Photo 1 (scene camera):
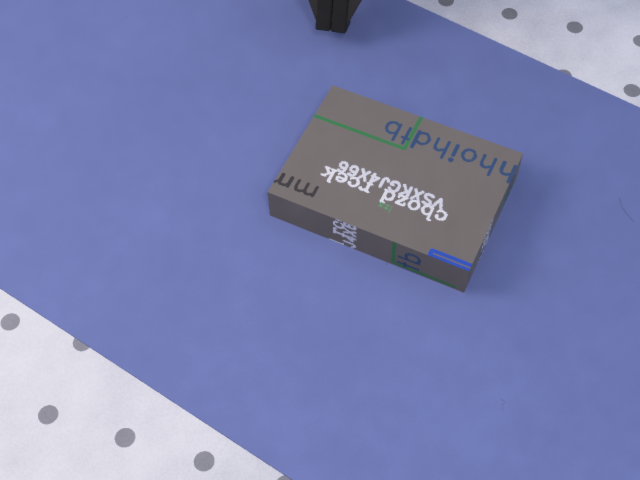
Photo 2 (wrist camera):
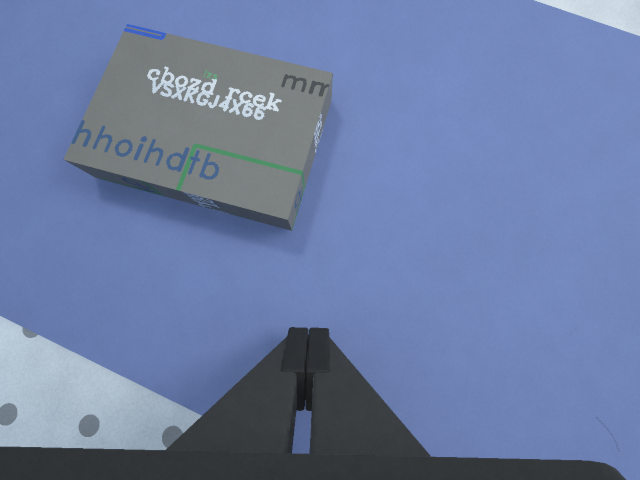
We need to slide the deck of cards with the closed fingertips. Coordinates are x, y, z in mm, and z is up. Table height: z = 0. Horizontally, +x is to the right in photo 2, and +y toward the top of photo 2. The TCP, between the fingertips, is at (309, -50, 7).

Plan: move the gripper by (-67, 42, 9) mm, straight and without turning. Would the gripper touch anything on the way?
No

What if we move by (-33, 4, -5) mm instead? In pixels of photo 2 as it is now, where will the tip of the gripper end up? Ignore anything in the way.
(223, 332)
